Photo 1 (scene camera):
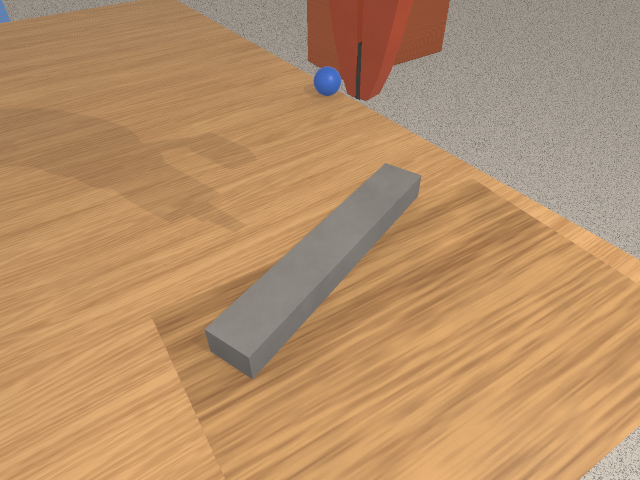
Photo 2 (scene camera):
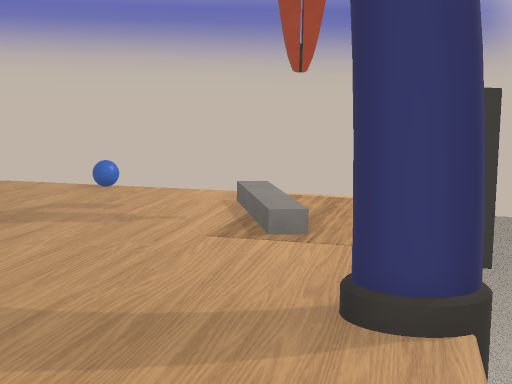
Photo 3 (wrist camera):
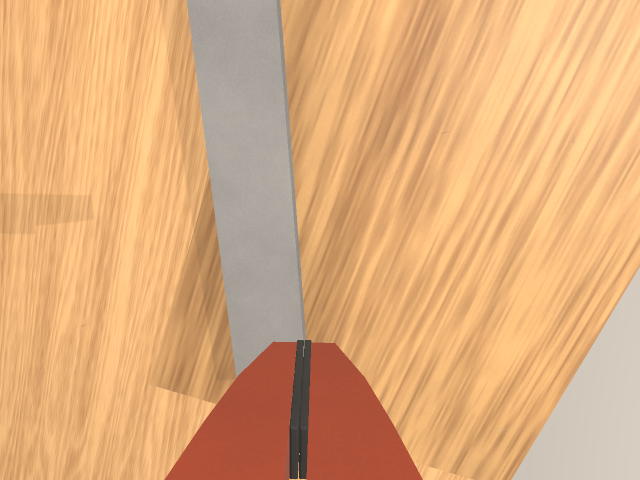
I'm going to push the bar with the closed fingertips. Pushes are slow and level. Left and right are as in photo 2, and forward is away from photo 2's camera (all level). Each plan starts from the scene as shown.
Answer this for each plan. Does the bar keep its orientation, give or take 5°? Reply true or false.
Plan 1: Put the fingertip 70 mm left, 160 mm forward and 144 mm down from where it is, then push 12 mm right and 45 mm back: true
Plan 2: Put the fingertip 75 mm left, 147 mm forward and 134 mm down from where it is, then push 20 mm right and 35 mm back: true
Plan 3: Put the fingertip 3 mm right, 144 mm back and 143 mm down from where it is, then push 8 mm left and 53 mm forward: true
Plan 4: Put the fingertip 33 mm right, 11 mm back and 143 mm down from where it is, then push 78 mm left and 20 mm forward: false
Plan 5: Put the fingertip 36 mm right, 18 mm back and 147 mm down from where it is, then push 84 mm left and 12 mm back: false
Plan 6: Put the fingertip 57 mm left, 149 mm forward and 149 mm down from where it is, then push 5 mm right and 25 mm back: true
